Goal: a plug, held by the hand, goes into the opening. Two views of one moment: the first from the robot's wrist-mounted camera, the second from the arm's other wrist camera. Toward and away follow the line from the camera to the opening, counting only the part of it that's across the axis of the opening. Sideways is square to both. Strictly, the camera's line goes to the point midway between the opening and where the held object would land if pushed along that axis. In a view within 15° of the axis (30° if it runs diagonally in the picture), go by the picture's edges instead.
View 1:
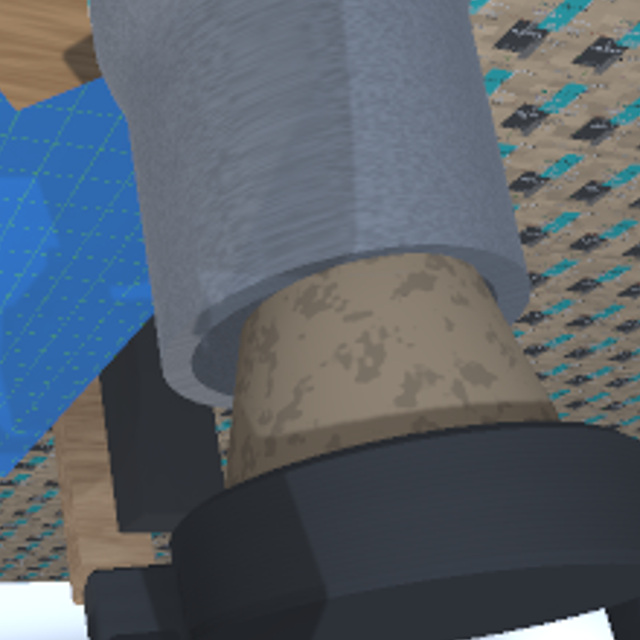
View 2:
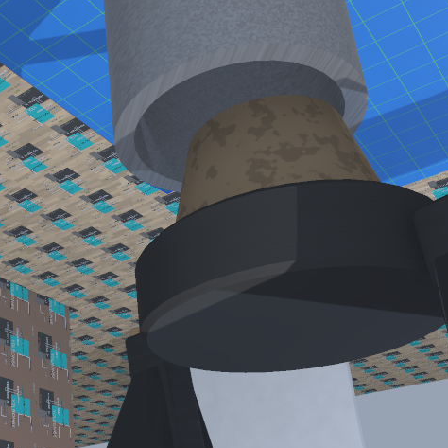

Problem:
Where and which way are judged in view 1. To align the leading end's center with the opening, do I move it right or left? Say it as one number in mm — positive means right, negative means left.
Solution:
-2.4

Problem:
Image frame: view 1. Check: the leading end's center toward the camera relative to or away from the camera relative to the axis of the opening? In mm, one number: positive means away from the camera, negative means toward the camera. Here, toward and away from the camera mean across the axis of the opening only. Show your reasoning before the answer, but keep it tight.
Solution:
View 1: leading end at [358, 315], opening at [339, 340]
View 2: leading end at [263, 142], opening at [236, 130]
Let g be the gap along the axis, d the offset away from view 1's camera, and s the offset to the right in view 1
s ≈ 2.4 mm
In view 1 it looks -2.2 mm out along the axis: 0.92 g + 0.39 d = -2.2
In view 2 it looks 4.1 mm across the axis (right is positive): -0.88 d - 0.47 s = 4.1
Solving: g = 0.1 mm, d = -5.9 mm
Final answer: -5.9
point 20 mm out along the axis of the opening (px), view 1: [369, 509]
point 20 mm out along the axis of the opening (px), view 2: [252, 238]
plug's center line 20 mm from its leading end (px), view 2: [281, 248]
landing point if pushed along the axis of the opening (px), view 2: [263, 141]
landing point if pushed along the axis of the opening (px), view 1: [357, 314]

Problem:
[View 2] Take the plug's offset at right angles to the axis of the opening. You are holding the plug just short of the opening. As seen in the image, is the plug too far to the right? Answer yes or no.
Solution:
Yes

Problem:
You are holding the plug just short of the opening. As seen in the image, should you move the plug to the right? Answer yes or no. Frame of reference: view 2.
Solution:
No

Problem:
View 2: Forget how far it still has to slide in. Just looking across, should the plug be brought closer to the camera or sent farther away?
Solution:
closer

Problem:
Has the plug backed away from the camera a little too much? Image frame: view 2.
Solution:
Yes
